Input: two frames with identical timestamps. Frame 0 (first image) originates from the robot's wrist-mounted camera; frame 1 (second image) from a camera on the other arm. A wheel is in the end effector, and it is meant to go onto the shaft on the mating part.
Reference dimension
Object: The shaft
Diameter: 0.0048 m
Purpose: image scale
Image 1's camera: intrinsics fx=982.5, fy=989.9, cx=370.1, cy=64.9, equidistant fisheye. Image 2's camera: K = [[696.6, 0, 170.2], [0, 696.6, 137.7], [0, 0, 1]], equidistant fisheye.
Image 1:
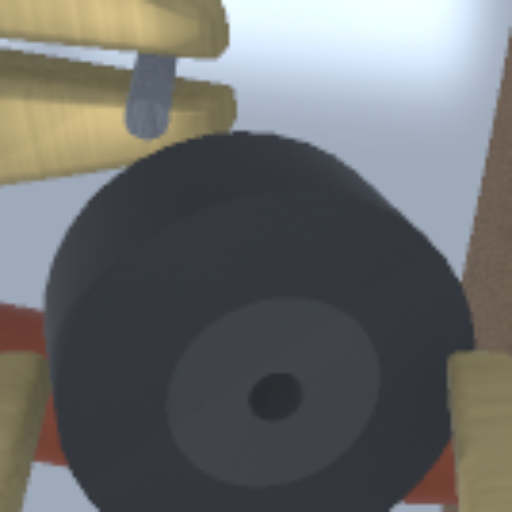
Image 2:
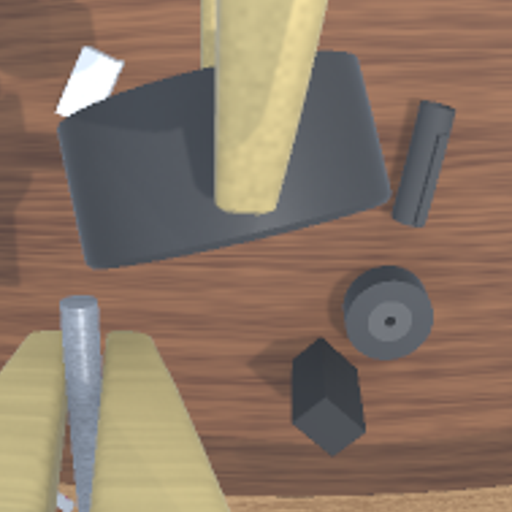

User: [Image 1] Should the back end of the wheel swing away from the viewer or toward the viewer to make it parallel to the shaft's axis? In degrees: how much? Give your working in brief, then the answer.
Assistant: Leading end at x=230, y=309
10 mm back along its center line: x=253, y=353
If it were straight, that would be at x=230, y=373
The difference has a component of 17.7 px toward the viewer
At about 7.21 px/mm, that's 17.7 / 7.21 = 2.5 mm
Its back end leans asin(2.5 / 10) = 14° that way, so its leading end points away from the viewer
So: Away, 14 deg
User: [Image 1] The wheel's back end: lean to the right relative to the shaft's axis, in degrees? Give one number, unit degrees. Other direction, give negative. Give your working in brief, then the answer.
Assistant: Leading end at x=230, y=309
10 mm back along its center line: x=253, y=353
If it were straight, that would be at x=230, y=373
The difference has a component of 20.8 px to the right
At about 9.98 px/mm, that's 20.8 / 9.98 = 2.1 mm
Its back end leans asin(2.1 / 10) = 12° that way, so its leading end points to the left
So: +12
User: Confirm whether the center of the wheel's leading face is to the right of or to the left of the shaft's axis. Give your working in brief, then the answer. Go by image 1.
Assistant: Leading end at x=230, y=309, shaft at x=146, y=120
Gap along the axis ≈ 6.4 mm
Pushed straight on, it lands at x=230, y=272
Its miss has a component of 94.1 px to the right
Scale that way ≈ 9.21 px/mm
Offset = 94.1 / 9.21 = 10.2 mm
So: Right
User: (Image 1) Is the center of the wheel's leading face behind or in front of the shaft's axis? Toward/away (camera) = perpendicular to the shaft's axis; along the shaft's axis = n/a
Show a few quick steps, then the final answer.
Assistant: Image 1: leading end at x=230, y=309, shaft at x=146, y=120
Image 2: leading end at x=240, y=235, shaft at x=78, y=301
Let g be the gap along the axis, d the offset away from image 1's camera, and s the offset to the right in image 1
s ≈ 10.2 mm
In image 1 it looks 18.7 mm out along the axis: 0.5 g + 0.86 d - 0.09 s = 18.7
In image 2 it looks 7.2 mm out along the axis: 0.93 g - 0.12 d + 0.34 s = 7.2
Solving: g = 6.5 mm, d = 19.0 mm
So: Behind
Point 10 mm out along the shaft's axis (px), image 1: x=137, y=172
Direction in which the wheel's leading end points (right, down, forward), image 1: [-0.35, -0.22, 0.91]
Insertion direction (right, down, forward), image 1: [-0.12, -0.45, 0.89]
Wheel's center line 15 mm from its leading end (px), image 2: x=214, y=123
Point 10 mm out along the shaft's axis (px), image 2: x=74, y=224
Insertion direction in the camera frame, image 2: [0.02, 0.99, 0.14]
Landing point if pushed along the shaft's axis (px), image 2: x=240, y=281
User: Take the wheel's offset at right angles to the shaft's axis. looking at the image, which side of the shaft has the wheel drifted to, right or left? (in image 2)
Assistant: right
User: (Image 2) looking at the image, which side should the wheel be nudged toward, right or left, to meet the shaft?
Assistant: left
